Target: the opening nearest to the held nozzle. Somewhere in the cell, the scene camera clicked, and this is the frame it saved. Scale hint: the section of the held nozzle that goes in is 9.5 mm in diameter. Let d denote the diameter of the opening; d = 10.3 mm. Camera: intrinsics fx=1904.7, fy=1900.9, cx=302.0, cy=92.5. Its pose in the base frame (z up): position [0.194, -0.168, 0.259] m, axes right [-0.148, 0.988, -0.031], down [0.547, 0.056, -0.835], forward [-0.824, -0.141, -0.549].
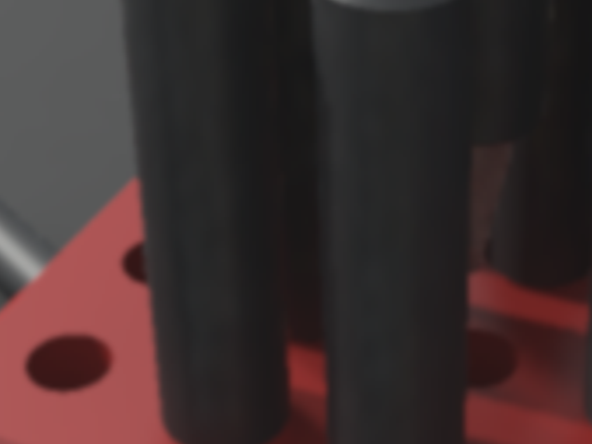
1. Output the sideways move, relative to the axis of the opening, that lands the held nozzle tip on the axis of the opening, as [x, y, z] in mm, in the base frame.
[-0.8, 0.7, 0.0]

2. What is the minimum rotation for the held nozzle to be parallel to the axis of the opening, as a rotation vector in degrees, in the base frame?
[1, -1, 0]

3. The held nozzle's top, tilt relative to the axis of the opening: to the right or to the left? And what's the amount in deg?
right, 1°

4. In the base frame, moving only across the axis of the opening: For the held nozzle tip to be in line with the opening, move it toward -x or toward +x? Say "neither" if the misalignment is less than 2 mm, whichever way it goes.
neither

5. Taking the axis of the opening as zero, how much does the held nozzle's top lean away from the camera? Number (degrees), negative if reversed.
-1
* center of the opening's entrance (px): [474, 358]
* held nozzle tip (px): [469, 269]
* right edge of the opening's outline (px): [519, 359]
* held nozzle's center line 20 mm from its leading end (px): [475, 121]
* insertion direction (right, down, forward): [0.03, 0.84, 0.55]

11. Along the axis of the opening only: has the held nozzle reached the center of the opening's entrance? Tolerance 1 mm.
no
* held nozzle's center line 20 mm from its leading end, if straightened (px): [473, 119]
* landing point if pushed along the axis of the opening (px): [467, 362]
